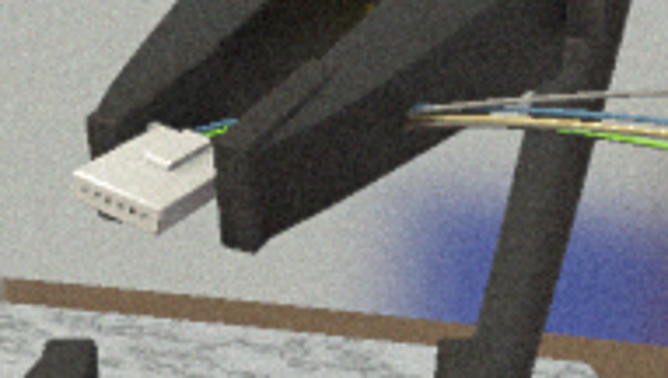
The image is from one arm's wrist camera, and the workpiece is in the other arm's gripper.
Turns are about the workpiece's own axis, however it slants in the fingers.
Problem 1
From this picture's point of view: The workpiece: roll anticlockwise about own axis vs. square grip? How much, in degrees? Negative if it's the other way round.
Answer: -12
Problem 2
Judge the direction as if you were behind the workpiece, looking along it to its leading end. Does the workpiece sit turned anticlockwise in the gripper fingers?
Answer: yes
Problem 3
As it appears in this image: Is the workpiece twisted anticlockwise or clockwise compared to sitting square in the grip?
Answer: clockwise
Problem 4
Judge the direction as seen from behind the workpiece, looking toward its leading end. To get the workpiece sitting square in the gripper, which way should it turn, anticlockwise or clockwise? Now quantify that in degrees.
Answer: 12° clockwise
